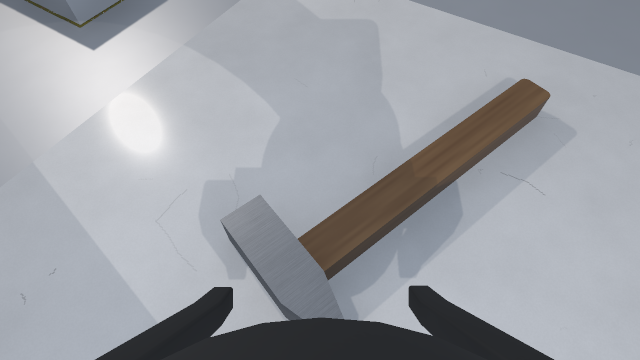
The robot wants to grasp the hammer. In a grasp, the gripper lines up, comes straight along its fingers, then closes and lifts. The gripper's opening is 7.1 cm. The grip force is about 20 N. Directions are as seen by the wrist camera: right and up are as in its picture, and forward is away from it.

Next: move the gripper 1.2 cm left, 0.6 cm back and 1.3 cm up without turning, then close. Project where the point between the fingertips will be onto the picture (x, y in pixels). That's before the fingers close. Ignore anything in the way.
[289, 267]

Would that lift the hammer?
No

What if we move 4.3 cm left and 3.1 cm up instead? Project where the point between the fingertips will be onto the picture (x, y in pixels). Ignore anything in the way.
[213, 220]
